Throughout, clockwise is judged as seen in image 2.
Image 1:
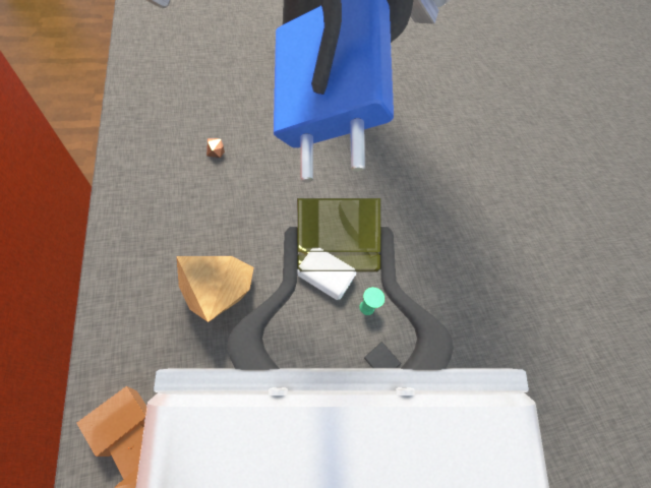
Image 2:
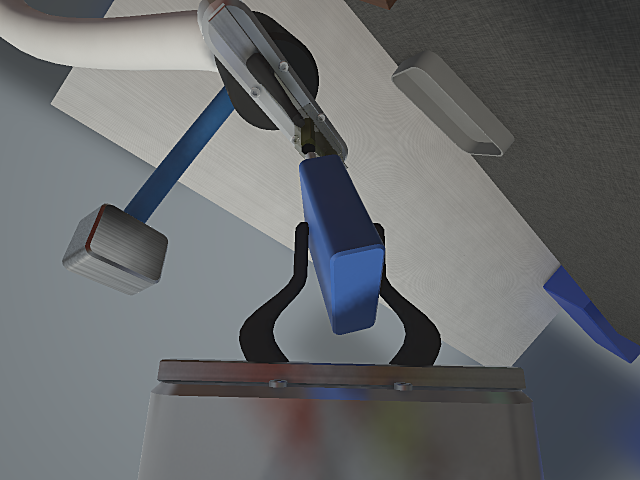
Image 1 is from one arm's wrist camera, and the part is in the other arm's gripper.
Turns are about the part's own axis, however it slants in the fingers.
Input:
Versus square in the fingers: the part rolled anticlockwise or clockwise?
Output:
Anticlockwise
